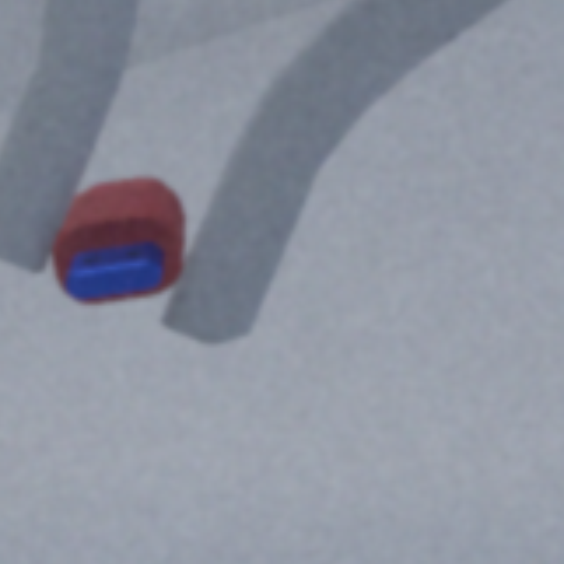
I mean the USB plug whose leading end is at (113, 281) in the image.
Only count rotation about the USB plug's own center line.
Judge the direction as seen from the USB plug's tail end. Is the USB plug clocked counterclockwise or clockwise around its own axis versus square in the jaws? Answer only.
Clockwise
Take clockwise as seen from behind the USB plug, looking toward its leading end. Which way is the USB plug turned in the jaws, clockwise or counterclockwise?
Clockwise
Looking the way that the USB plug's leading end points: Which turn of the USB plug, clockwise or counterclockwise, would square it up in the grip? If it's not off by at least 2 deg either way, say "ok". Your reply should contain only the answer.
Counterclockwise
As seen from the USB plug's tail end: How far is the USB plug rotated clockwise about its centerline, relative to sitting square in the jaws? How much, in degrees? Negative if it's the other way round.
31
